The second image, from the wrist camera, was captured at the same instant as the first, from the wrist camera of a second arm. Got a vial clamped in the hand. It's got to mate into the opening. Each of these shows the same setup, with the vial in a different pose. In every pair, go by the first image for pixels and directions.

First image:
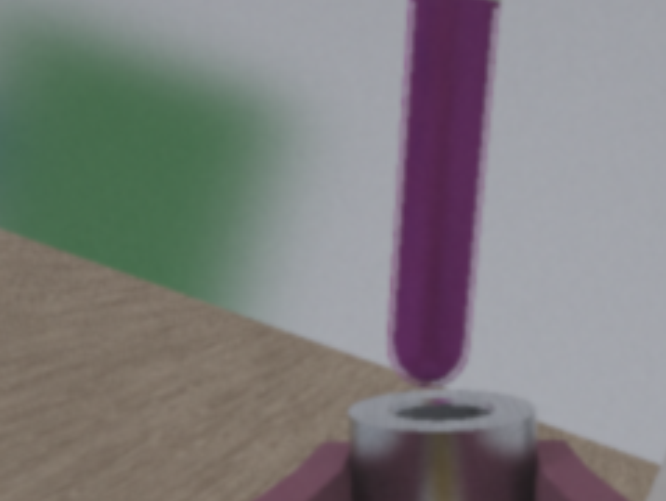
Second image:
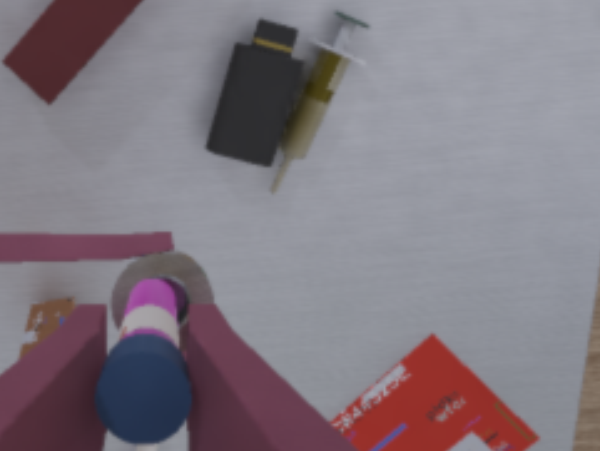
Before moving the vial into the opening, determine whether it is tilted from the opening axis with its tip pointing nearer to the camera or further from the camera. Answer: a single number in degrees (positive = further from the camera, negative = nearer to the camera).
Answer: 1
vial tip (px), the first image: (425, 386)
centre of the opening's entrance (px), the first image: (442, 408)
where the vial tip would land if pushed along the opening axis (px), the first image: (425, 411)

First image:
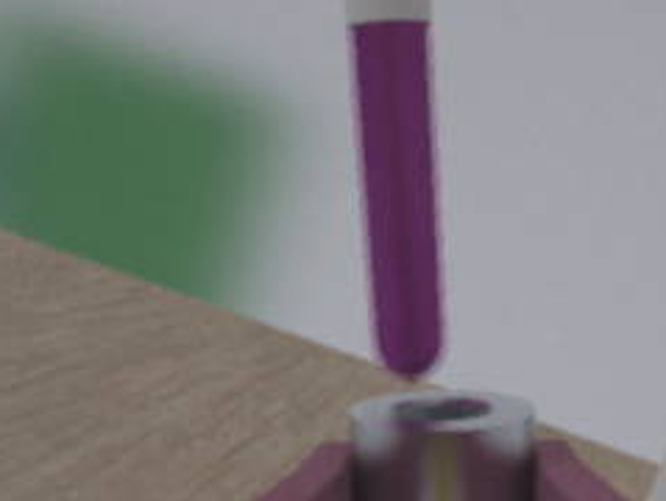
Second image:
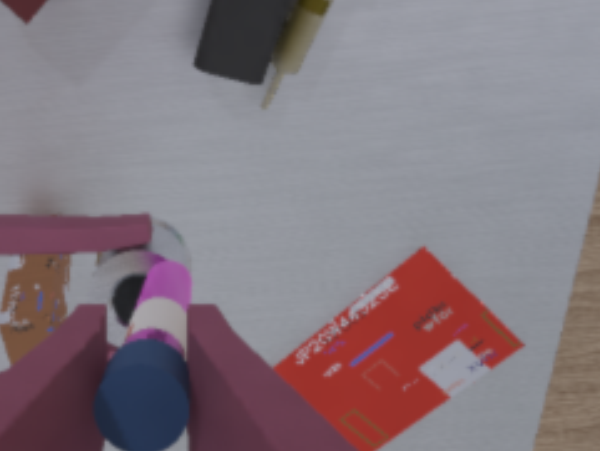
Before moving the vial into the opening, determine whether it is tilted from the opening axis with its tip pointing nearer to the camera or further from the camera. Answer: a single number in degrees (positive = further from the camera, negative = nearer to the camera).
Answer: 2
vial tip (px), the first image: (411, 380)
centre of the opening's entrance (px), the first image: (442, 408)
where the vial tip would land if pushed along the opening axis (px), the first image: (412, 395)

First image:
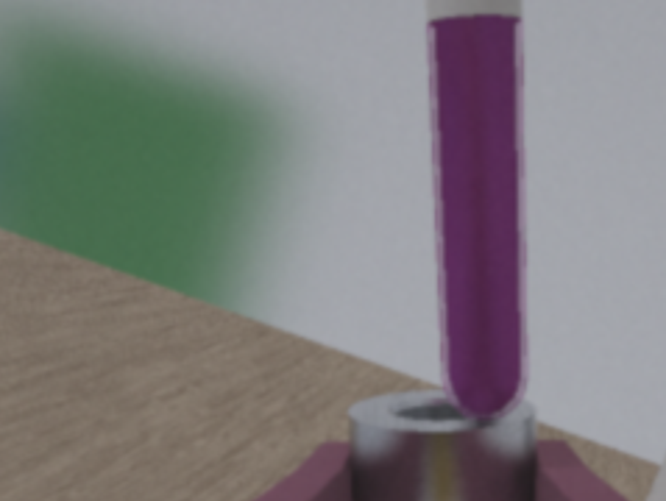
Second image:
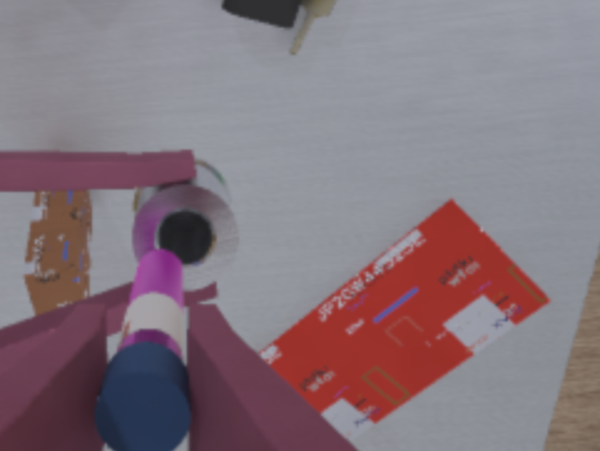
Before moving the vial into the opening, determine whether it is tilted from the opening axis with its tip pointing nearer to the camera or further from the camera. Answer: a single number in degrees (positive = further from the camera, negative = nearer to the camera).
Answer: 1
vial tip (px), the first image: (485, 418)
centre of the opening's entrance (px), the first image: (442, 408)
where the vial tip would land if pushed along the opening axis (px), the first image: (486, 419)

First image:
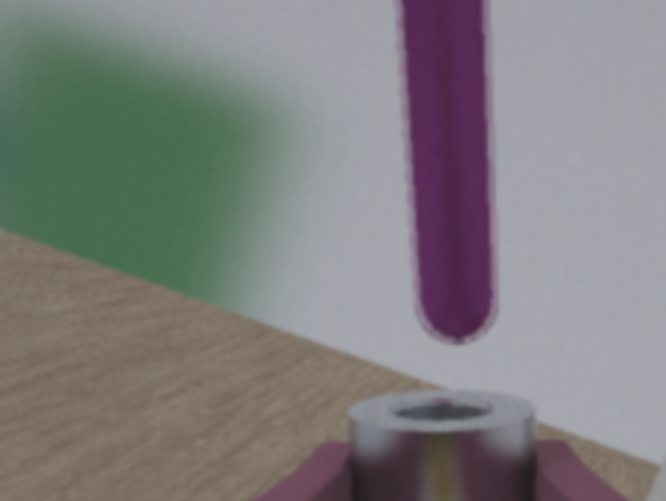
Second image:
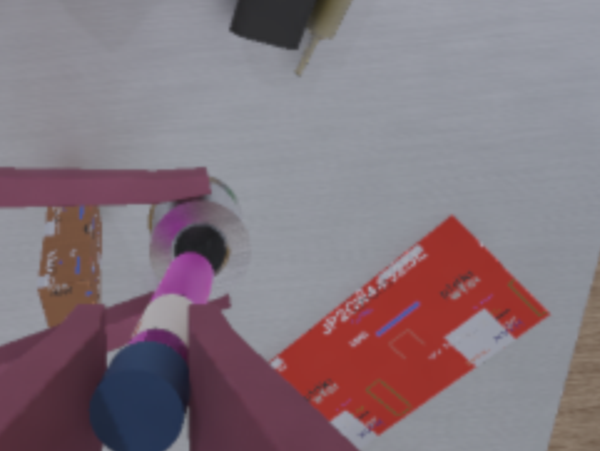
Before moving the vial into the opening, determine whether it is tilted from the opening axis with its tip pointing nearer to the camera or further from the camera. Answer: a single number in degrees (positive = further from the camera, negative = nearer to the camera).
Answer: 6
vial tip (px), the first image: (458, 342)
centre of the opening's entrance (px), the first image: (442, 408)
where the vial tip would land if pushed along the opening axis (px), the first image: (459, 412)
